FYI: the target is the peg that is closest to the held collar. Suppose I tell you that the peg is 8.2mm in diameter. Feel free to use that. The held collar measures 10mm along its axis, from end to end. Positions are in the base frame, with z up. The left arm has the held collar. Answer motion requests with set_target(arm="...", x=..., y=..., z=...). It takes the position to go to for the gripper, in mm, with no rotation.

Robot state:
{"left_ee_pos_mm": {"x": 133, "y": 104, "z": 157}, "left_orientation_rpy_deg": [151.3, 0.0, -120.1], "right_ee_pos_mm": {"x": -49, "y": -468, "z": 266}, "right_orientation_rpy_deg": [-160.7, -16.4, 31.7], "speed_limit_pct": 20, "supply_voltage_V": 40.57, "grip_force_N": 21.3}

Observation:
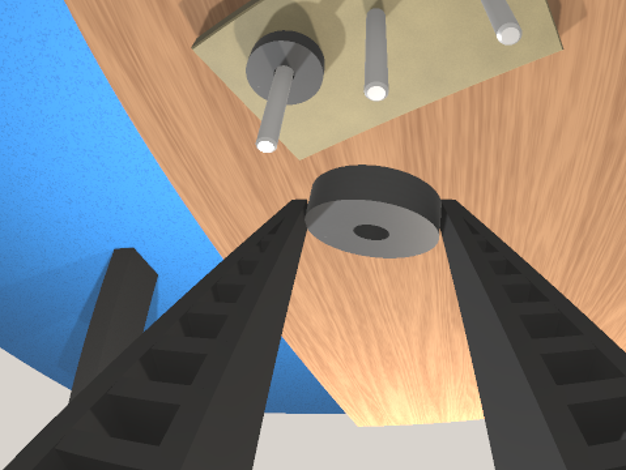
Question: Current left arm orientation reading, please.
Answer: [151.3, 0.0, -120.1]
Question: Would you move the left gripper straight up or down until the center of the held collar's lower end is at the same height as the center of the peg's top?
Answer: set_target(arm="left", x=133, y=104, z=114)
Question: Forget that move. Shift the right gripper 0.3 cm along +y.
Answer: set_target(arm="right", x=-49, y=-465, z=266)
